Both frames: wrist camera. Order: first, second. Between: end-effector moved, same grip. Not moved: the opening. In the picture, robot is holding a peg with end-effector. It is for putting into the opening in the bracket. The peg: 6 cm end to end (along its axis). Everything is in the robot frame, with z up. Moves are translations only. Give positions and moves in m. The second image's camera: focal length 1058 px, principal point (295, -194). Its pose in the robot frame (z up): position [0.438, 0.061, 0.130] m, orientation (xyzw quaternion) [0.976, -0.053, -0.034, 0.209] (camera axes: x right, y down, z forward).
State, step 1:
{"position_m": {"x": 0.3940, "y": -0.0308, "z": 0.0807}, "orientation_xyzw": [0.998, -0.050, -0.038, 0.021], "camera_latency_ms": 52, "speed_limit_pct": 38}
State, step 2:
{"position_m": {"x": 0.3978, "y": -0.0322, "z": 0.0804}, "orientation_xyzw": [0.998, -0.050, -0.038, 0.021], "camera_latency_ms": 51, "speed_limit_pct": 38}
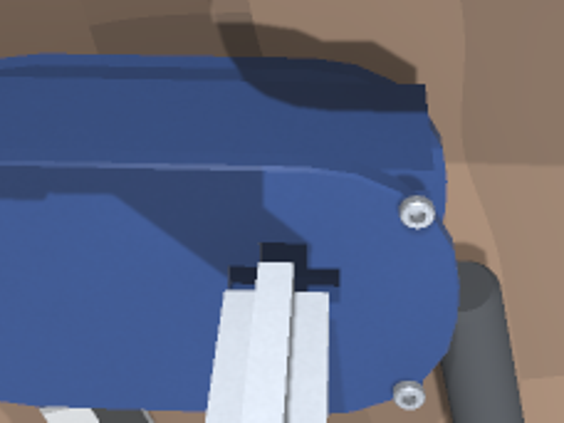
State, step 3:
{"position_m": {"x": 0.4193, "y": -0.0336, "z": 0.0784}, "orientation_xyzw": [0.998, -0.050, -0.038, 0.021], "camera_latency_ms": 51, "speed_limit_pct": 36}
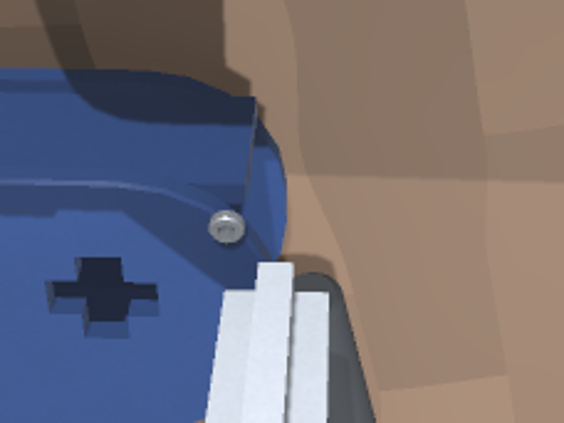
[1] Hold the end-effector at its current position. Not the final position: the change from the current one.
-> {"x": 0.0000, "y": 0.0000, "z": 0.0000}
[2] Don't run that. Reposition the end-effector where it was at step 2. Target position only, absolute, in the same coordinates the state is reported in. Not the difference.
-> {"x": 0.3978, "y": -0.0322, "z": 0.0804}
